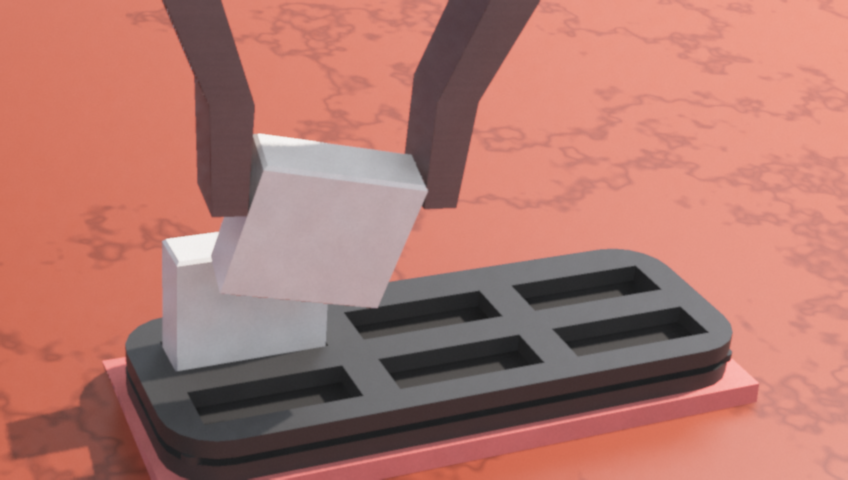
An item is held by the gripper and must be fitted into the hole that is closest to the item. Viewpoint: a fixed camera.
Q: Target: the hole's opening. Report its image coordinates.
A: [275, 394]

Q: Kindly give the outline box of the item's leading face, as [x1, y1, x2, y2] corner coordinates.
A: [213, 261, 372, 307]

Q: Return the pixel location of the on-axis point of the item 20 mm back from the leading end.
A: [318, 220]

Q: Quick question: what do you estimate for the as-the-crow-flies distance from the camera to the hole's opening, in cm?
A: 39.5 cm

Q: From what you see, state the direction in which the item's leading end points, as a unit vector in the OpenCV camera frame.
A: [-0.33, 0.77, 0.55]

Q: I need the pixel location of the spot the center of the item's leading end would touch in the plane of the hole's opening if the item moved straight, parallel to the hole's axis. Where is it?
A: [289, 387]

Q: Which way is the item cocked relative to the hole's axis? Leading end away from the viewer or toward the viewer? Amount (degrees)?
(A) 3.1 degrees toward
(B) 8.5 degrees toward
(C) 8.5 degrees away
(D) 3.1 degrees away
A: C

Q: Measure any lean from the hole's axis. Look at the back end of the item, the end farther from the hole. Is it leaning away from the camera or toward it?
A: Toward it

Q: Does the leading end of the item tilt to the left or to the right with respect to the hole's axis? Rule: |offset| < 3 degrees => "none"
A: Left

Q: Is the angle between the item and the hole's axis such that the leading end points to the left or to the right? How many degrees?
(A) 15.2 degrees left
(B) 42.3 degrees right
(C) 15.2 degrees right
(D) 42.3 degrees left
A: A

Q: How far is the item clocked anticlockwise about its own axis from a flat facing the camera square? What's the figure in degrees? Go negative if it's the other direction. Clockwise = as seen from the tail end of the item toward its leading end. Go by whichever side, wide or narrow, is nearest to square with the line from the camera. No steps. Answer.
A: 25.0

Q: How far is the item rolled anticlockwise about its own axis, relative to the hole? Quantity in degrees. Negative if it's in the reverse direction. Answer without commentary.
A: -6.1

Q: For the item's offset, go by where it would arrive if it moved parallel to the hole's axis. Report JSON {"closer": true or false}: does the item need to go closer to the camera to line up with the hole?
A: {"closer": true}

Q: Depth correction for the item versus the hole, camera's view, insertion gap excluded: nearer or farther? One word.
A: nearer
